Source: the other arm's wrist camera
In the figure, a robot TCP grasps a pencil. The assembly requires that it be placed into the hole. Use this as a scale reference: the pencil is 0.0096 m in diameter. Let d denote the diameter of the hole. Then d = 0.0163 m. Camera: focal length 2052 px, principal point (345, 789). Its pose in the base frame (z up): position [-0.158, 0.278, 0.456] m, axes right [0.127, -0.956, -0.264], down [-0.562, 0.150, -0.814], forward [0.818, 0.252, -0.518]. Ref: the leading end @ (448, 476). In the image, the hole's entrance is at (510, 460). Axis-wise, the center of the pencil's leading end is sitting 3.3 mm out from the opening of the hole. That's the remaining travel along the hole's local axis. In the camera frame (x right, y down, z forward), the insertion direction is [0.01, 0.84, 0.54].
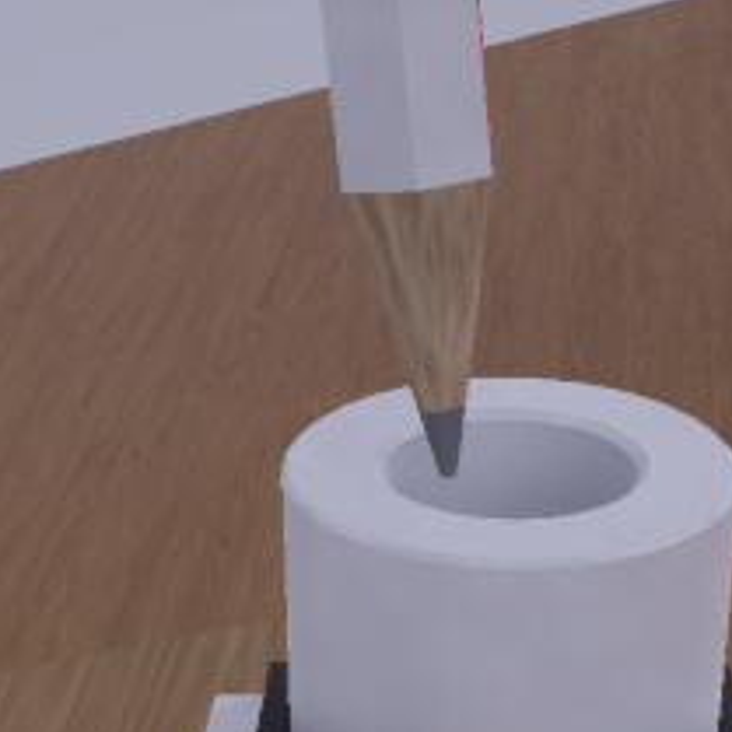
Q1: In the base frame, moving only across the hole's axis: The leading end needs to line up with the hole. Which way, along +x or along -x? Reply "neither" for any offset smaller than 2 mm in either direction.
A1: +x
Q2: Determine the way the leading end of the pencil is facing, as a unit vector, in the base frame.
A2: [-0.16, 0.13, -0.98]
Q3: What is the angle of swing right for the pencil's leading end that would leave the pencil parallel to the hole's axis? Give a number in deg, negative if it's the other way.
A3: -7
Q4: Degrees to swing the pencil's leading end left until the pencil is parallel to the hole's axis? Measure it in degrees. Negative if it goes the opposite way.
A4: 7
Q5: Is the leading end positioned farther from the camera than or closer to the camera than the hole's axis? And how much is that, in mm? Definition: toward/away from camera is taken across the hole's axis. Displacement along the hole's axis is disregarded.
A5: Closer, 10.0 mm
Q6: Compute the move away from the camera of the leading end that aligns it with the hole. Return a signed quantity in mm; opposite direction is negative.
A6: 10.0
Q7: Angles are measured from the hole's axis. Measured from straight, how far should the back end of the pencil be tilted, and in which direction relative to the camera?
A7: 8°, toward the camera
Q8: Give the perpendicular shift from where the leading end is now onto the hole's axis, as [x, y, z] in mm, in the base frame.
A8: [10.2, -2.9, -1.1]
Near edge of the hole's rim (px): (510, 515)
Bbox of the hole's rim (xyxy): [383, 411, 638, 514]
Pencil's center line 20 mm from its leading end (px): (413, 124)
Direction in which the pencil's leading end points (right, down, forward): [0.12, 0.90, 0.41]
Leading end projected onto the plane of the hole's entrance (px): (448, 527)
